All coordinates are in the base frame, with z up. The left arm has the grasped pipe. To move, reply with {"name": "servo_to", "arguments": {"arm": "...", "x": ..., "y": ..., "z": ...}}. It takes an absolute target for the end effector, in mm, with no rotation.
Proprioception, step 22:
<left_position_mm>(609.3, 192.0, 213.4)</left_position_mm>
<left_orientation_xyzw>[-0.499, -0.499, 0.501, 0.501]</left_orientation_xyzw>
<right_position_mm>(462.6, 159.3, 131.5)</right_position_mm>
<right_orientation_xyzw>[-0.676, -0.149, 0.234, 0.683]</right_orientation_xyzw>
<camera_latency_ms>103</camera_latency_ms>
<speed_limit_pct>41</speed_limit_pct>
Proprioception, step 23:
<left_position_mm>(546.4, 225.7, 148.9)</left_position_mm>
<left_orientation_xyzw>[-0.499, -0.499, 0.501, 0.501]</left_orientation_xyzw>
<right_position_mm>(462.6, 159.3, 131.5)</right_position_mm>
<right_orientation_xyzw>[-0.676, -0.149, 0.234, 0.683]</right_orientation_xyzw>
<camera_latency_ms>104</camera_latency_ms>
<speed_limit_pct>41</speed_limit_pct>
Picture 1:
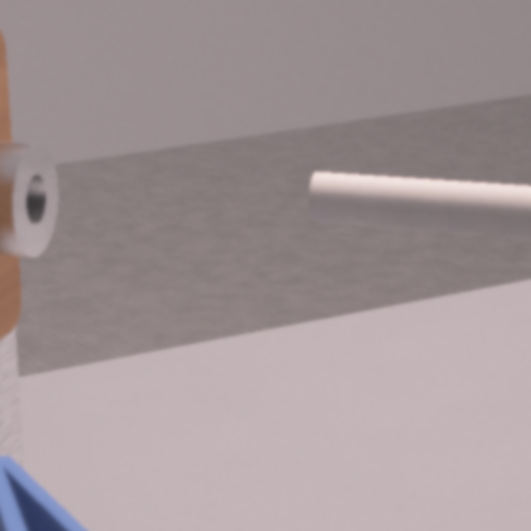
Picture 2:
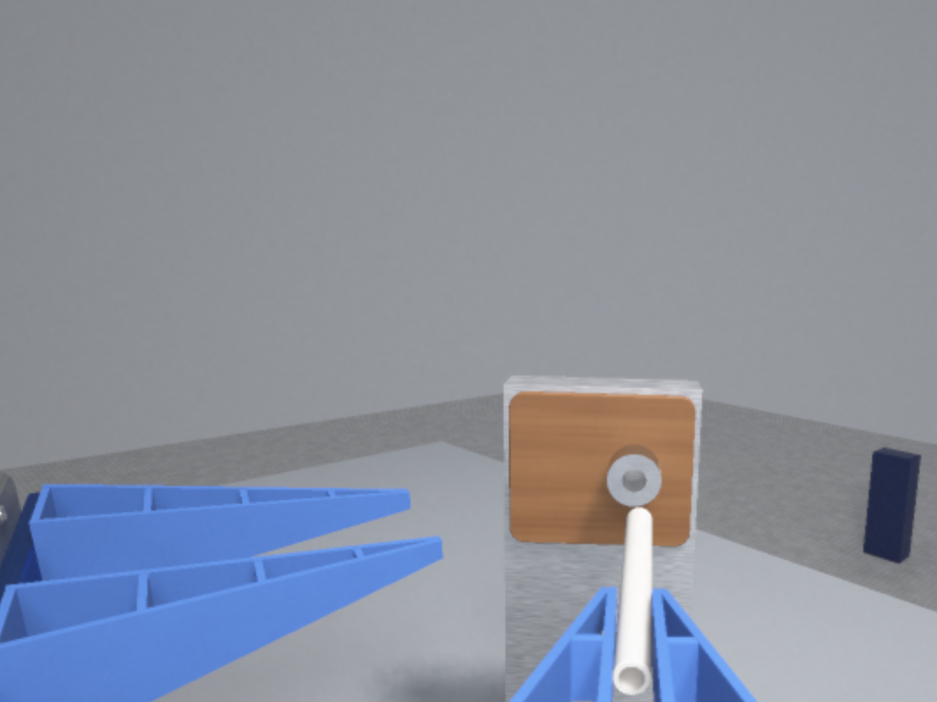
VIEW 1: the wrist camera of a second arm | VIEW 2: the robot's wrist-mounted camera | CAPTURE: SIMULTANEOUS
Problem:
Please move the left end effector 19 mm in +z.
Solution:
{"name": "servo_to", "arguments": {"arm": "left", "x": 546.4, "y": 225.7, "z": 167.9}}
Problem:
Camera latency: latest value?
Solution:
104 ms
